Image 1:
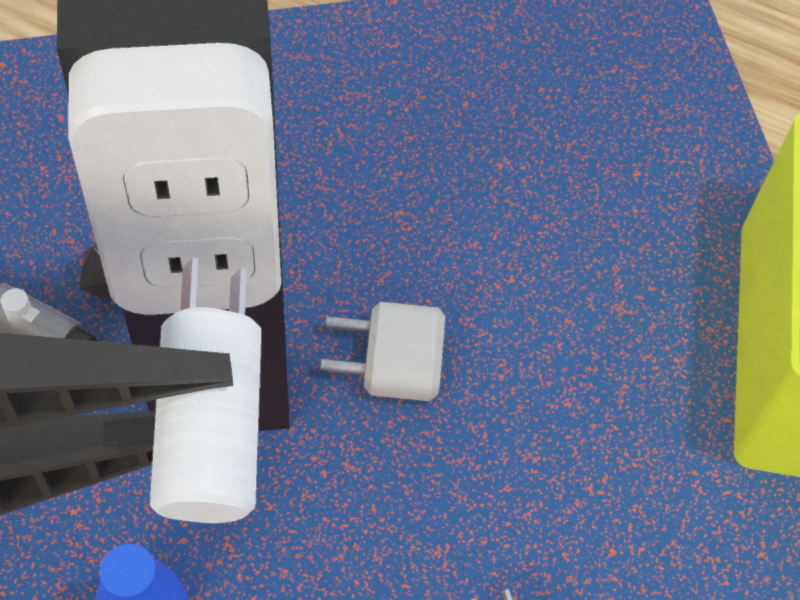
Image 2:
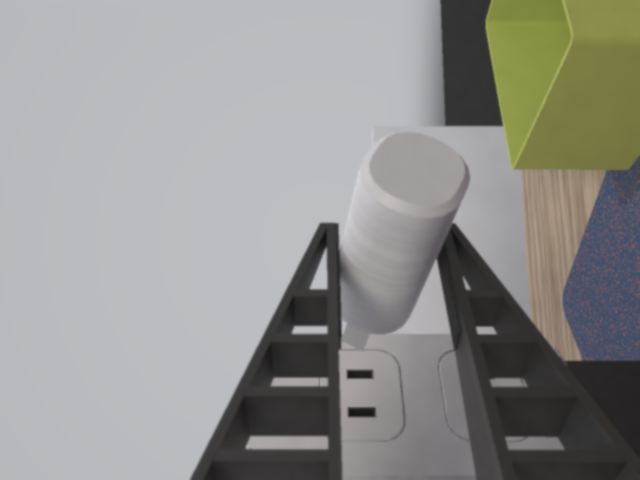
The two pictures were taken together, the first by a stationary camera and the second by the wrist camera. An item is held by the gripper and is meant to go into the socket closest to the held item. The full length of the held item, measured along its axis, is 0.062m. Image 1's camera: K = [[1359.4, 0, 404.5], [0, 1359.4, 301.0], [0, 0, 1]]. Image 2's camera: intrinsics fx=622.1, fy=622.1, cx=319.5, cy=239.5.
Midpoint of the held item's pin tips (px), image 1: [214, 267]
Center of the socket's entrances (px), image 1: [187, 188]
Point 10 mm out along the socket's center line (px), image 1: [188, 220]
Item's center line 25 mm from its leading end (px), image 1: [210, 362]
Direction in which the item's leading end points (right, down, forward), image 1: [-0.01, -0.92, 0.39]
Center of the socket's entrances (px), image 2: [360, 392]
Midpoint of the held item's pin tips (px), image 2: [362, 327]
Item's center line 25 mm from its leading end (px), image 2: [380, 274]
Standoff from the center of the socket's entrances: 24.4 mm
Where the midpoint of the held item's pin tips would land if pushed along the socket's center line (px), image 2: [358, 375]
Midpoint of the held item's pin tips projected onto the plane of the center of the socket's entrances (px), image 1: [210, 185]
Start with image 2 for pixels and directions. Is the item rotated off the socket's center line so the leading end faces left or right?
Left
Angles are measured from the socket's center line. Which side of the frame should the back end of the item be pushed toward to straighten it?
Left
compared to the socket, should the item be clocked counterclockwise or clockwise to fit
counterclockwise
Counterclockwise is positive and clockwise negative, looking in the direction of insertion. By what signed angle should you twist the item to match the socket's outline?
+26.8°
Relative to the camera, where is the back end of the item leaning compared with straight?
Toward the camera
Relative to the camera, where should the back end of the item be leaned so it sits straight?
Away from the camera
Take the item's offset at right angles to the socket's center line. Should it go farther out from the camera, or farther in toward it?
Farther in toward the camera, 5.8 mm.
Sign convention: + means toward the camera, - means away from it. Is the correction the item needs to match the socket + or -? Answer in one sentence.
The correction is +.
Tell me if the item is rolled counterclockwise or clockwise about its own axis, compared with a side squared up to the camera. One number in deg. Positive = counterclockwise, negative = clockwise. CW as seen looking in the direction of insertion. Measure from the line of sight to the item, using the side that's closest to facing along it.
-8.6
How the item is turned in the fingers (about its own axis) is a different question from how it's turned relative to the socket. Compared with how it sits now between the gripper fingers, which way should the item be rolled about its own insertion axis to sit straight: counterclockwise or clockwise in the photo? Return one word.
counterclockwise
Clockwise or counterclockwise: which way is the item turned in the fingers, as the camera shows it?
clockwise
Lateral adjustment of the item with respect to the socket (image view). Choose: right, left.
Right
